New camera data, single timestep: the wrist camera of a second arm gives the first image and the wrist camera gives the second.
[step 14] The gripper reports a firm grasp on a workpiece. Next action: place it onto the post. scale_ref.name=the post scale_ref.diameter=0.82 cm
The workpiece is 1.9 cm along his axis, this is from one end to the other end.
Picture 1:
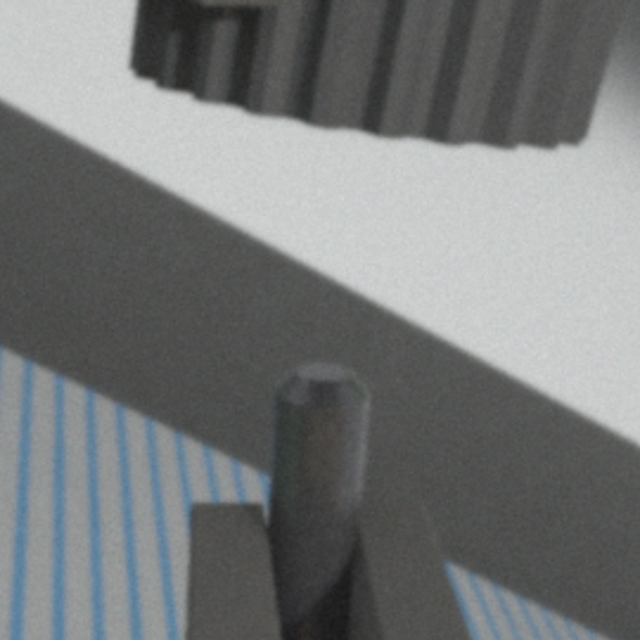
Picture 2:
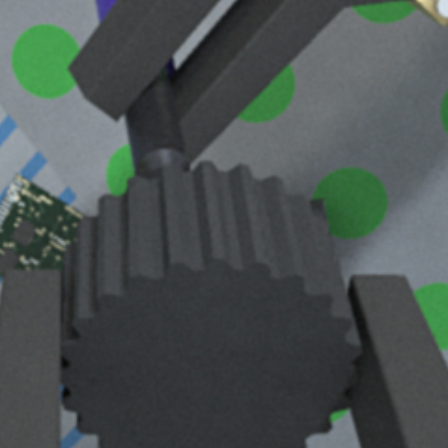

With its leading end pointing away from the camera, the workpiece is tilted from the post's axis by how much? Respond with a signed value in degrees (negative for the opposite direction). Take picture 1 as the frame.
-1
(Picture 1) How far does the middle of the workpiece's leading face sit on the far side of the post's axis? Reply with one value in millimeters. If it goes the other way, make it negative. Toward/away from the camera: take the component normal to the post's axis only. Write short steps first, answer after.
Picture 1: leading end at (354, 99), post at (323, 371)
Picture 2: leading end at (198, 276), post at (164, 179)
Let g be the gap along the axis, d the offset away from picture 1's camera, and s the offset to the right in picture 1
s ≈ 0.9 mm
In picture 1 it looks 20.7 mm out along the axis: 0.95 g + 0.32 d = 20.7
In picture 2 it looks 1.8 mm across the axis (right is positive): -0.9 d - 0.44 s = 1.8
Solving: g = 22.6 mm, d = -2.4 mm
Answer: -2.4
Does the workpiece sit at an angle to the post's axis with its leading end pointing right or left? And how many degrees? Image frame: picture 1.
Left, 7 degrees
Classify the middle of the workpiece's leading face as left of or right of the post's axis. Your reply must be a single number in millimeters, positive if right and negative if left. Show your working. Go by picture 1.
Leading end at (354, 99), post at (323, 371)
Gap along the axis ≈ 22.7 mm
Pushed straight on, it lands at (332, 381)
Its miss has a component of 10.1 px right
Scale that way ≈ 11.89 px/mm
Offset = 10.1 / 11.89 = 0.8 mm
Answer: 0.8
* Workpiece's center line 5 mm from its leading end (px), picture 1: (367, 29)
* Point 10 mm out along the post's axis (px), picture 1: (331, 255)
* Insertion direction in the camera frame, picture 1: [0.00, 0.89, 0.46]
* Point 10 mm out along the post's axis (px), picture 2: (173, 224)
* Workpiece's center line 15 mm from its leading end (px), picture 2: (206, 356)
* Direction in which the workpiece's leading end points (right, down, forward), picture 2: [0.00, -0.65, 0.76]
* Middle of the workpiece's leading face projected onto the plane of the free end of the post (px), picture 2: (174, 167)
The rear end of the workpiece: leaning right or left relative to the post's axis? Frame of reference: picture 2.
Left
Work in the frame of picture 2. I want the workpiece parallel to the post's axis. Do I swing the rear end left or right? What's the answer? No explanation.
Right
